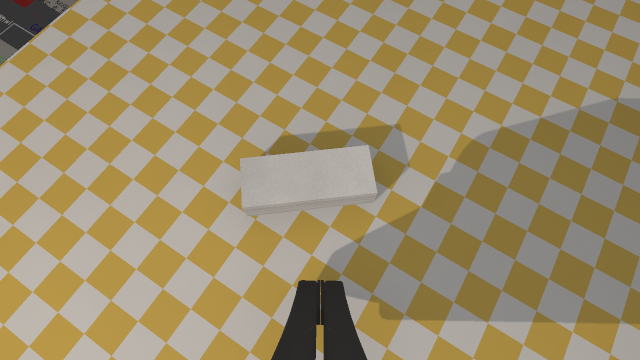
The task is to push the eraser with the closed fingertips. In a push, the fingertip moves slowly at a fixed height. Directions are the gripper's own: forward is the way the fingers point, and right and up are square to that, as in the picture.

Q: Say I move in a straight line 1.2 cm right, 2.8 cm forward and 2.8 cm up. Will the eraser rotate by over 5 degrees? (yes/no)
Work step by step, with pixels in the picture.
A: The push goes from (320, 287) to (351, 186).
In the picture, it goes mostly up.
The center of mass is at (307, 180).
The push's line passes right of the center of mass.
Pushing up, right of the center of mass, turns it counterclockwise.
Answer: yes
